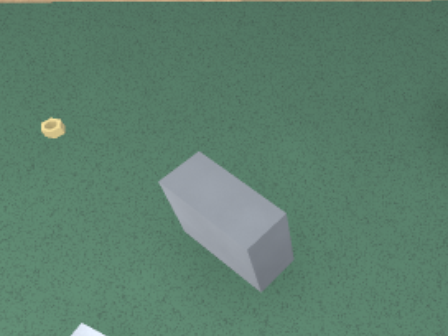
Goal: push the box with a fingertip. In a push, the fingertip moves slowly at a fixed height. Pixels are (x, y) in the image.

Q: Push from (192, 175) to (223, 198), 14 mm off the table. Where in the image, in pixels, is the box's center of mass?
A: (230, 223)

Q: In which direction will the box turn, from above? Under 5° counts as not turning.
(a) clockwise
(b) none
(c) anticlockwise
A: a
